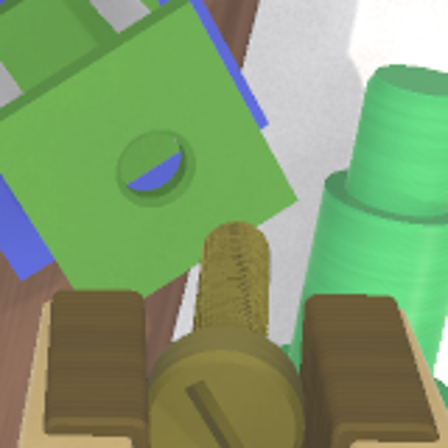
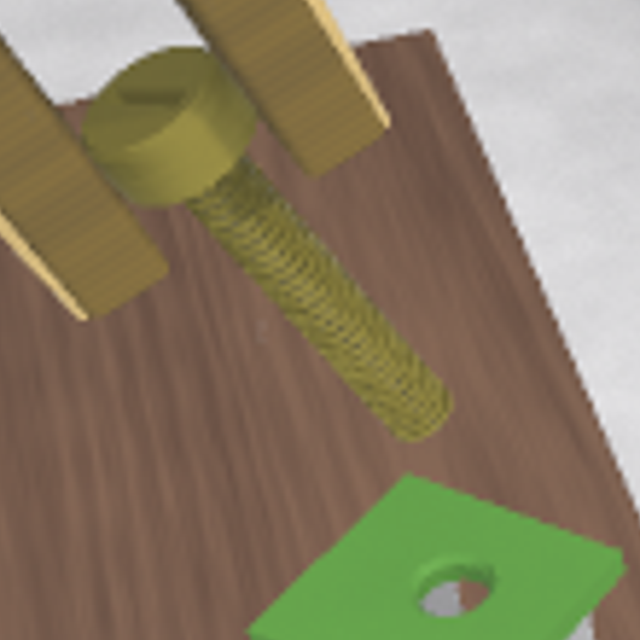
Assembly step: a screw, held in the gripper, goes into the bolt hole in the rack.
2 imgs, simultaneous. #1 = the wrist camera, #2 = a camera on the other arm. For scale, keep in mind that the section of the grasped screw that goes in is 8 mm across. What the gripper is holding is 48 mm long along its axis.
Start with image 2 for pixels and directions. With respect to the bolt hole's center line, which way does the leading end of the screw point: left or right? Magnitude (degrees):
Right, 22°
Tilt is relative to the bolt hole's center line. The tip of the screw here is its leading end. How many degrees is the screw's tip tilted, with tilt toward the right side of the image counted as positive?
22°
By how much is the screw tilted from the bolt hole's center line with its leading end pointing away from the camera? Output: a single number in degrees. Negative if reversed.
1
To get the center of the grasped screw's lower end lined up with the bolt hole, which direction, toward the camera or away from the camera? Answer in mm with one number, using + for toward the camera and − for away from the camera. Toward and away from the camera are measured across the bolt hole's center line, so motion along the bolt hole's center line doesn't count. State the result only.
0.2
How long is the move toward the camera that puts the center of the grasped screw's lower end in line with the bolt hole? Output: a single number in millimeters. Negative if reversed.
0.2
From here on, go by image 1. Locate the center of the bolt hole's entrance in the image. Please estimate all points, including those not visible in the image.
(156, 169)
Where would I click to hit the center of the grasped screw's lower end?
(236, 252)
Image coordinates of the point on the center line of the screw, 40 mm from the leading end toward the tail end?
(224, 394)
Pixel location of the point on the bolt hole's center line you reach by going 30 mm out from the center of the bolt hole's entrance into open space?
(235, 266)
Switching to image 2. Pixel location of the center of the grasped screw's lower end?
(423, 415)
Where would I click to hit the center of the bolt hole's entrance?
(451, 584)
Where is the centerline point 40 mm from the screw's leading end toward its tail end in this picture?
(197, 158)
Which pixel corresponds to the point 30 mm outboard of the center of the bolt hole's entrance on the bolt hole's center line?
(401, 389)
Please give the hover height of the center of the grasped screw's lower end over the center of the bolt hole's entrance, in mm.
25.8 mm
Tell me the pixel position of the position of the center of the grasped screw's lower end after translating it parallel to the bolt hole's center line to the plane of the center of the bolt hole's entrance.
(464, 580)
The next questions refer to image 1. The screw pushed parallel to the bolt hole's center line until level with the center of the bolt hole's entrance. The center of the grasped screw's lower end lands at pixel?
(167, 169)
